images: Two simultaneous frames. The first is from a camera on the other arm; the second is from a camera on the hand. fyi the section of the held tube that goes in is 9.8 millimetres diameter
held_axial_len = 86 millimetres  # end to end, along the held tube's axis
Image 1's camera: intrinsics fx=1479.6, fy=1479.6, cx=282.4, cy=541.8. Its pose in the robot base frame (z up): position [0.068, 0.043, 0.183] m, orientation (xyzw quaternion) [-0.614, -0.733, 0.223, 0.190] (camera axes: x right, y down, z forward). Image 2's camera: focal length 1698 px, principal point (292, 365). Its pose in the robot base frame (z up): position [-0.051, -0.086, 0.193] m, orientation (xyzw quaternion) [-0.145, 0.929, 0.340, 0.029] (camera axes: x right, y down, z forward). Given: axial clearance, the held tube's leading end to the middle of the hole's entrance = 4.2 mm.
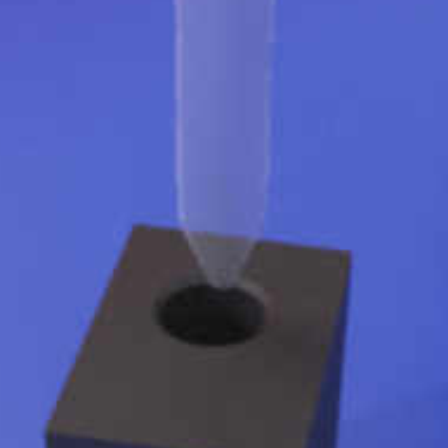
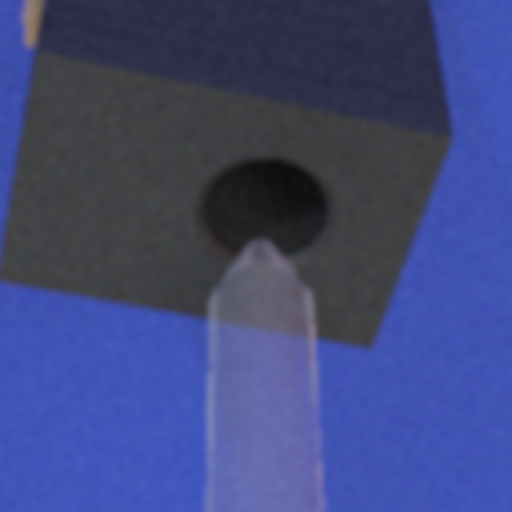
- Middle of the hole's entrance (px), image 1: (212, 309)
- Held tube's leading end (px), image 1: (221, 282)
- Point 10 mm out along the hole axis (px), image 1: (213, 238)
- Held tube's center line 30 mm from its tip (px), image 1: (224, 44)
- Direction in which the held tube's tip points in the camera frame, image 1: [-0.04, 0.70, 0.71]
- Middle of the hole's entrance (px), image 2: (265, 216)
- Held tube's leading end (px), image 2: (260, 249)
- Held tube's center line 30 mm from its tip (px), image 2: (264, 461)
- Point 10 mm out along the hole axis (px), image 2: (266, 277)
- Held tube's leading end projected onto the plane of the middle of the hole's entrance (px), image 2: (260, 224)
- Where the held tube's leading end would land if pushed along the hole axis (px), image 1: (221, 311)
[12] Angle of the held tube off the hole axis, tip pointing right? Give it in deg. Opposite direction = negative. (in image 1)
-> -0.2
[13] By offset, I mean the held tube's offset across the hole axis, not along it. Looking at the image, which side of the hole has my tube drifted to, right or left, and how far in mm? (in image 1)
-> Right, 1.0 mm
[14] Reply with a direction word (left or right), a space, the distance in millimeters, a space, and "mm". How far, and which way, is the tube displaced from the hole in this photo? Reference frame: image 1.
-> right 1.0 mm
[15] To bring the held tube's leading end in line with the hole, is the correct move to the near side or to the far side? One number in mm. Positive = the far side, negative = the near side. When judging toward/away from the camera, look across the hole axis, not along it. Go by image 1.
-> +0.5
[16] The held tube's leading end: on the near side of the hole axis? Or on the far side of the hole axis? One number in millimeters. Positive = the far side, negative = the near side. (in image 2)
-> +1.0
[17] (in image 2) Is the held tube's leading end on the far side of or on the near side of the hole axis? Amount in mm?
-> Far side, 1.0 mm
